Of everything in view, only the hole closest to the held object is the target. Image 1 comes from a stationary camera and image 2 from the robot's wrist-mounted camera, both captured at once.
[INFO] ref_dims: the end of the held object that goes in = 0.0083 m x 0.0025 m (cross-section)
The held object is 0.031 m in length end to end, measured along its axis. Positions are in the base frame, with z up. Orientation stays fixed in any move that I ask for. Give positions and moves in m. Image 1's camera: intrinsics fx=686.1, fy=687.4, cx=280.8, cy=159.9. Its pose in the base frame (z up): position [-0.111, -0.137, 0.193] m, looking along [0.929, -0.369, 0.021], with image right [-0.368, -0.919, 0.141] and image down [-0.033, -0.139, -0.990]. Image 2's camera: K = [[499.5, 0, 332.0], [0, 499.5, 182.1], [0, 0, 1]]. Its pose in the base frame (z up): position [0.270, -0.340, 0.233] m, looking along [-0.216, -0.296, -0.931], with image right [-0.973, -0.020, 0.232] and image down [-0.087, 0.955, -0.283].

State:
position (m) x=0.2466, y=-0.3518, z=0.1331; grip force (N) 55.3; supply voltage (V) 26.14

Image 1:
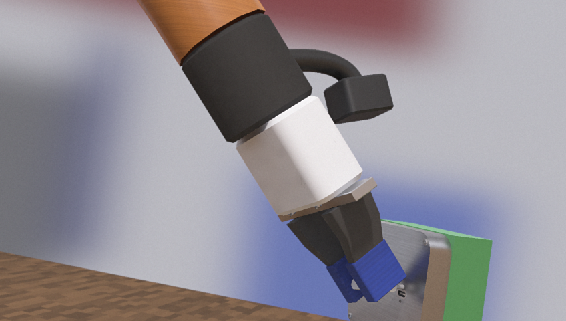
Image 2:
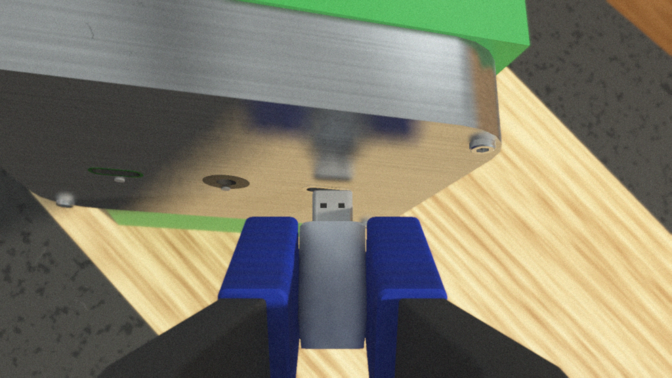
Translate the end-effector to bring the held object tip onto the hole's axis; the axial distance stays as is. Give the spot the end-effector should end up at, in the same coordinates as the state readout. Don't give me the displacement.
x=0.2469, y=-0.3518, z=0.1290
